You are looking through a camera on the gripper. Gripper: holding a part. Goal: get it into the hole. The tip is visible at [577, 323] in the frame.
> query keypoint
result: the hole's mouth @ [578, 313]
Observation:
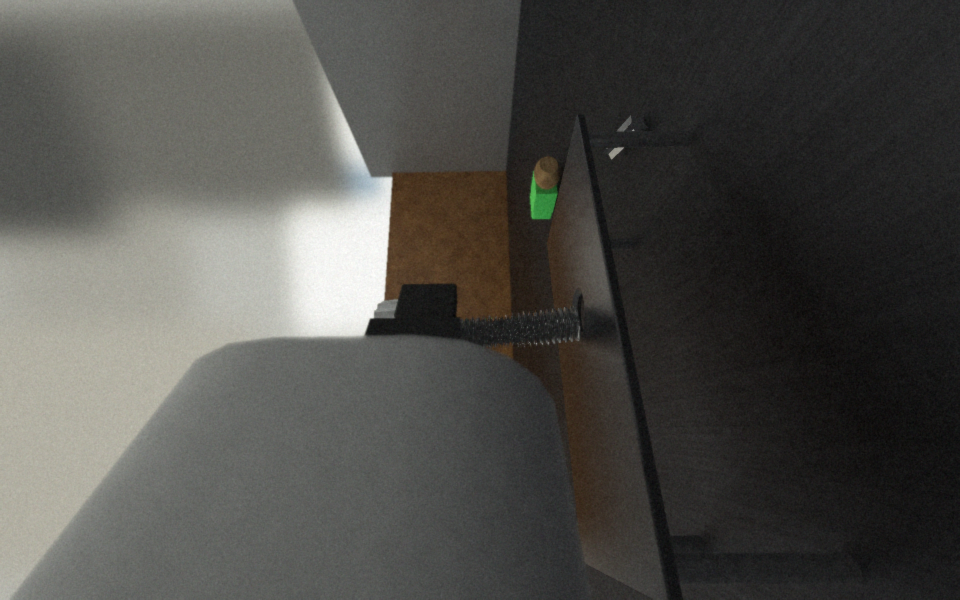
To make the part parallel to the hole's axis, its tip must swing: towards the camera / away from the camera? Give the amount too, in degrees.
away, 3.8 deg
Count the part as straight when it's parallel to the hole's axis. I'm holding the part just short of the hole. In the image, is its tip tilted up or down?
Up
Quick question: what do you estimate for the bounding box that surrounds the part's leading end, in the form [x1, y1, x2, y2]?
[573, 306, 581, 341]
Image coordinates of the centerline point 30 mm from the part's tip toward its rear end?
[485, 333]
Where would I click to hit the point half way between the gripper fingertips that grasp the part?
[434, 329]
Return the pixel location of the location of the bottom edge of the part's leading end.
[579, 341]
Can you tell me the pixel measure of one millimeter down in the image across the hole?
3.0
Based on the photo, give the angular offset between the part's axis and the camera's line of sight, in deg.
80.2 deg
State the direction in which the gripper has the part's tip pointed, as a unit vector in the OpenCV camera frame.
[0.99, -0.11, -0.08]
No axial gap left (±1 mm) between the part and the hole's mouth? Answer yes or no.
yes
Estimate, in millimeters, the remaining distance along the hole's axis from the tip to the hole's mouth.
1 mm
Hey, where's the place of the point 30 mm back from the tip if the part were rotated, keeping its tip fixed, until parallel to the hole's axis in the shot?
[485, 324]
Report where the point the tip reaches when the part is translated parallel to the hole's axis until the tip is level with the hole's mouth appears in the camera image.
[579, 323]
